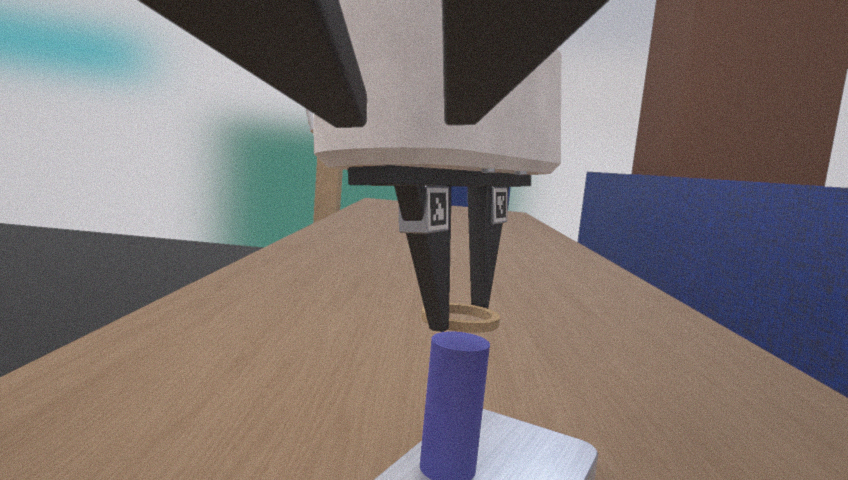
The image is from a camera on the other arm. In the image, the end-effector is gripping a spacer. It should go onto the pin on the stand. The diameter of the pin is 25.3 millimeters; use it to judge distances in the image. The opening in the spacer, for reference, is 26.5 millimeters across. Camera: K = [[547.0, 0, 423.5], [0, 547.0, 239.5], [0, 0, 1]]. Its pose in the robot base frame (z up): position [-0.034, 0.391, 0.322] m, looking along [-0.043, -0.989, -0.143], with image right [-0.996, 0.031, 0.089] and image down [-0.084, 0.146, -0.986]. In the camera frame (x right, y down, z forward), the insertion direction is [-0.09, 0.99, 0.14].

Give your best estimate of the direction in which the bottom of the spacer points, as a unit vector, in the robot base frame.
[0.00, 0.03, -1.00]
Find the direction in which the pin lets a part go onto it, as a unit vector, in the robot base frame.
[0.00, 0.00, -1.00]
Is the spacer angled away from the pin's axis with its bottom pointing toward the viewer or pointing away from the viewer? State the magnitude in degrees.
toward, 2°
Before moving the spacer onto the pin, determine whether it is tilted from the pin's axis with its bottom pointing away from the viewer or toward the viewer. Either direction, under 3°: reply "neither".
neither
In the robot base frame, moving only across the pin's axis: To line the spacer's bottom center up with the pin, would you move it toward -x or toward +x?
-x
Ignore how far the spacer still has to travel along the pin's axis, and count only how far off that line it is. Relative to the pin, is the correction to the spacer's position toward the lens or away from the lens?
Away from the lens
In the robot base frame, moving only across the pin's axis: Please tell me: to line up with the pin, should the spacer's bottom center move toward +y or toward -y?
-y
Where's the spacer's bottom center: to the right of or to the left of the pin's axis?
left
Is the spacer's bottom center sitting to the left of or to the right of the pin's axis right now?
left
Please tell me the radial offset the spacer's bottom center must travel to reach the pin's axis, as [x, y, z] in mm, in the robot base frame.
[-1.4, -2.2, 0.0]
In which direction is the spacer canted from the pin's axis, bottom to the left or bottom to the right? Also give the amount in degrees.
0°
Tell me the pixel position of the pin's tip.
(460, 340)
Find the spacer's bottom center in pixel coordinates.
(460, 321)
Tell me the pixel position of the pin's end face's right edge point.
(490, 344)
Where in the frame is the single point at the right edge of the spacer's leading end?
(499, 325)
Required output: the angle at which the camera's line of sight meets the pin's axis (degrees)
72°
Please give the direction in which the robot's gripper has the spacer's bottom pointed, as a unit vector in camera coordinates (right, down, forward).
[-0.09, 0.99, 0.11]
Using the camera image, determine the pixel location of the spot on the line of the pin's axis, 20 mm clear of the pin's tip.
(465, 295)
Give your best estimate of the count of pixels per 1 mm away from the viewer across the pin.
0.7
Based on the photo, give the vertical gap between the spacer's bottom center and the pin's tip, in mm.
9 mm
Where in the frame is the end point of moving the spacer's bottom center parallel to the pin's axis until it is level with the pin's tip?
(457, 342)
